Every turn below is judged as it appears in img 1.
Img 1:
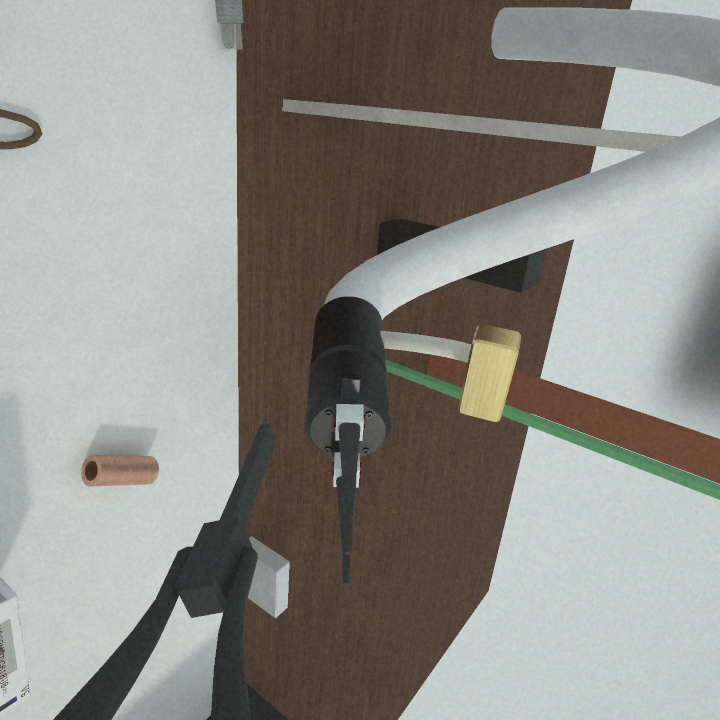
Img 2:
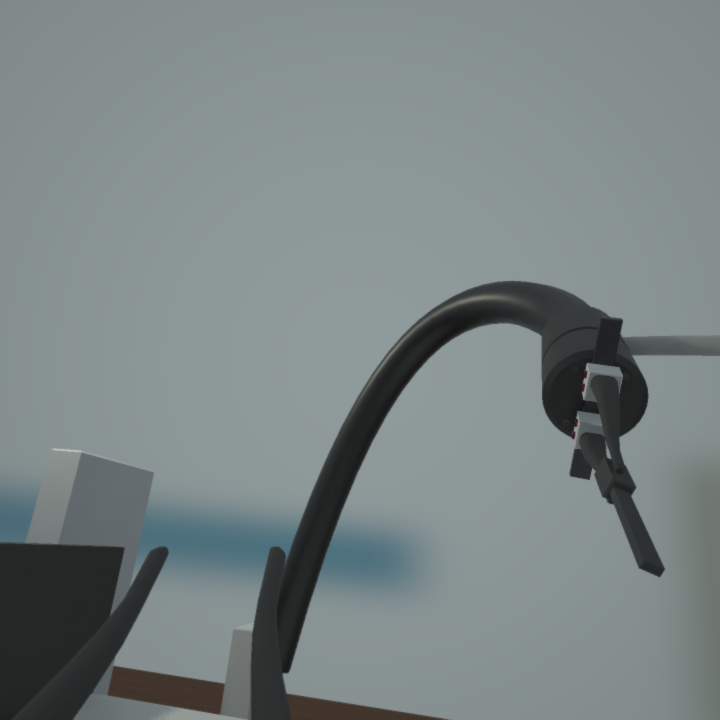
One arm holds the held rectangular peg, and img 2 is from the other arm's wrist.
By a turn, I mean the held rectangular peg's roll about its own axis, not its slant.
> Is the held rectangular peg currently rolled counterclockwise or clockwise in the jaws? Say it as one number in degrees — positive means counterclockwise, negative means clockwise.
15.6
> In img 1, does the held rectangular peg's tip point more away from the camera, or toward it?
away
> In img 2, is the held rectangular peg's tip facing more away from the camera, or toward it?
toward
